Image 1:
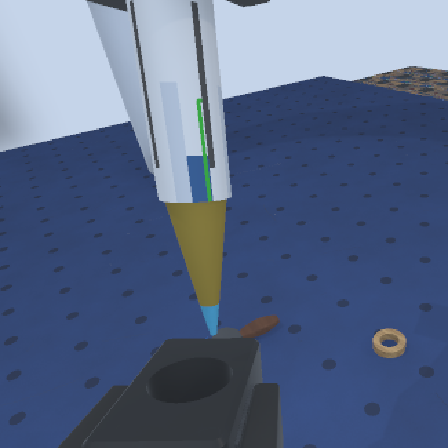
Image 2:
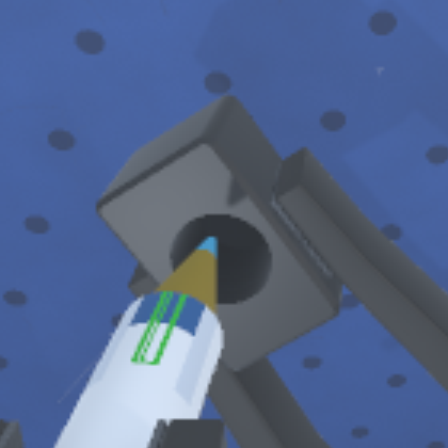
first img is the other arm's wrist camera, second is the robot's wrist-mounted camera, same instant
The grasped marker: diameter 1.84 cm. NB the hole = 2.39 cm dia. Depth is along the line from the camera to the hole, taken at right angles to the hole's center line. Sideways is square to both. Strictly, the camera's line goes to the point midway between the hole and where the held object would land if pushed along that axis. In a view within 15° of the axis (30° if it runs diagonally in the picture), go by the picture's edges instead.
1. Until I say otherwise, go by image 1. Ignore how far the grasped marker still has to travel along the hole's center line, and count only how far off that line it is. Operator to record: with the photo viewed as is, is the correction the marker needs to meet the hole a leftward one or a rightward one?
Leftward
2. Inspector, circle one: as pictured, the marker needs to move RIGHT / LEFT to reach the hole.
Left
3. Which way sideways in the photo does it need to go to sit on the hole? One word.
left
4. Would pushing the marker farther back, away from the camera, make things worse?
Yes
